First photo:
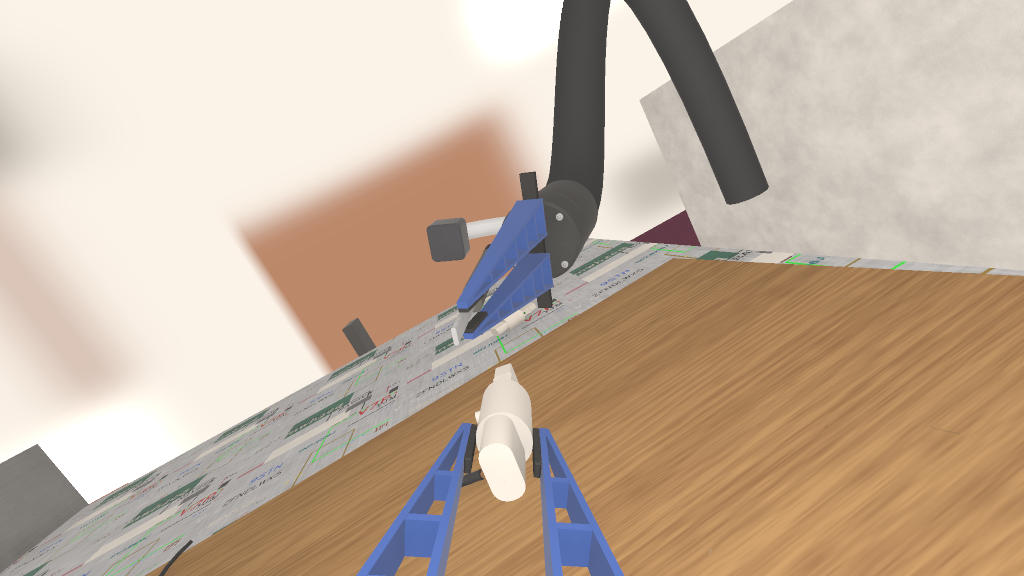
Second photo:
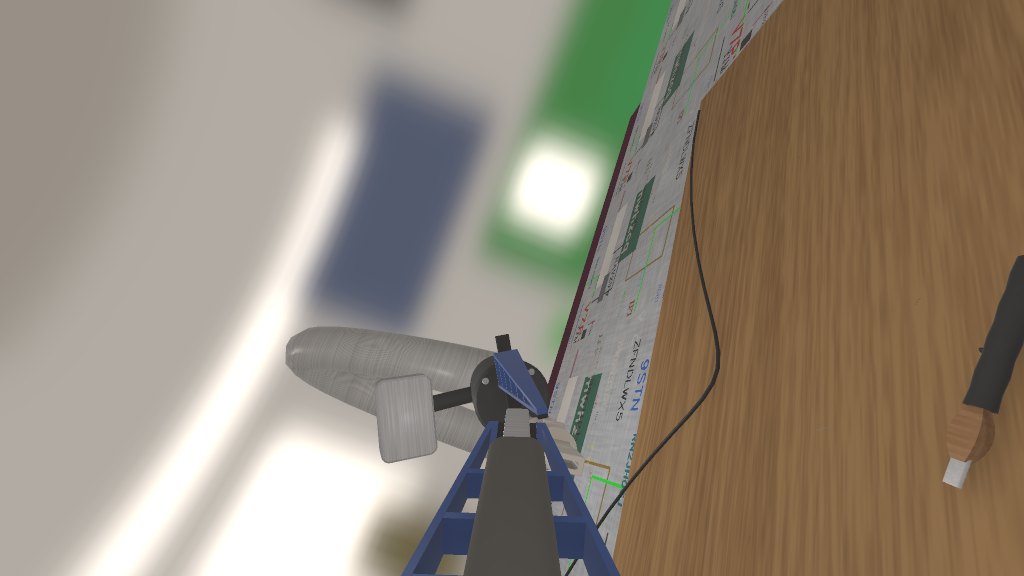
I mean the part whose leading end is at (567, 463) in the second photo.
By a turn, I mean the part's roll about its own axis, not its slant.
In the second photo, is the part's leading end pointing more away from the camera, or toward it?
toward
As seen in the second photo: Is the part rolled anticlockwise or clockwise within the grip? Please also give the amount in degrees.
24 deg clockwise
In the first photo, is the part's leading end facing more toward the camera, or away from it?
away
